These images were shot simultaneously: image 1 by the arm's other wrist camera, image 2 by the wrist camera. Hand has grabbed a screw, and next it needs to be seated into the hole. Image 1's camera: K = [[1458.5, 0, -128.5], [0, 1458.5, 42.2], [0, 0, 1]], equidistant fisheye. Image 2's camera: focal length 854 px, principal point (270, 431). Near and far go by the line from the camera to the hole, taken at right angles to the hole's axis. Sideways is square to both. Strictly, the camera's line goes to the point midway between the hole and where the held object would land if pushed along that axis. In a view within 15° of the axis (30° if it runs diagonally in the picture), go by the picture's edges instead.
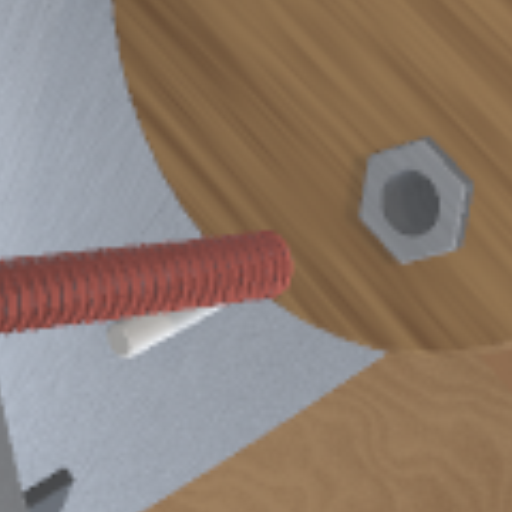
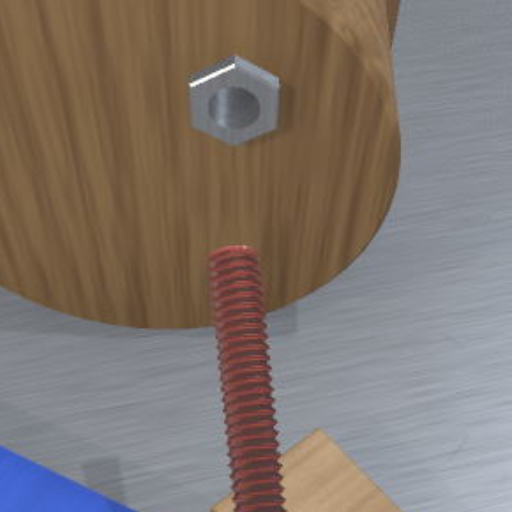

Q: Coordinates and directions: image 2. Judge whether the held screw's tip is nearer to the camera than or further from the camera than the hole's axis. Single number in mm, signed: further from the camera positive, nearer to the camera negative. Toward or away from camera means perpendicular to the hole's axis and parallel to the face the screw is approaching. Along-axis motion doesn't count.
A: -0.2
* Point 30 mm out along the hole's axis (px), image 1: (285, 255)

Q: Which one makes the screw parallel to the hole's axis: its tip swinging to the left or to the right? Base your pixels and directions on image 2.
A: Right

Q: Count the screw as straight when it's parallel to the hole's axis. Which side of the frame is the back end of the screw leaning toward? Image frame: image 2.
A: Right
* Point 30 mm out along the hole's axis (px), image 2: (231, 242)
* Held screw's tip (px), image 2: (233, 255)
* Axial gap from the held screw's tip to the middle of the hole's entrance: 32.7 mm

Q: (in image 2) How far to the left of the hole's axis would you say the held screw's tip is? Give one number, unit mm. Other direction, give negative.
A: -0.3

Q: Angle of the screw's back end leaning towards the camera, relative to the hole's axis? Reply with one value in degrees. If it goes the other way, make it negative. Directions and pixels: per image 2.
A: -15

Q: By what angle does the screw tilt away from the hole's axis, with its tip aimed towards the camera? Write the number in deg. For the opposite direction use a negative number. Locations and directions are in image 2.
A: 15
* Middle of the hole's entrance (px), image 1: (410, 203)
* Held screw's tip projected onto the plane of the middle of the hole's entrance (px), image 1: (409, 205)
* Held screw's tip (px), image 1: (271, 263)
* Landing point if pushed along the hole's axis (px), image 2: (235, 107)
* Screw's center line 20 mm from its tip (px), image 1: (128, 281)
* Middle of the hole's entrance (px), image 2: (234, 108)

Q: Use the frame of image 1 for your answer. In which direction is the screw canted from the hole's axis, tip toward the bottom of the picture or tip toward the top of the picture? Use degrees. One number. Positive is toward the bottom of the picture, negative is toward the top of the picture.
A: 11

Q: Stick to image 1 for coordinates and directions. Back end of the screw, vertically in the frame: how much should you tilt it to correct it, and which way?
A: 11°, down

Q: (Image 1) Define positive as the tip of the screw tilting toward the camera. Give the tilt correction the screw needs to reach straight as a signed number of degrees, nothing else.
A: -12
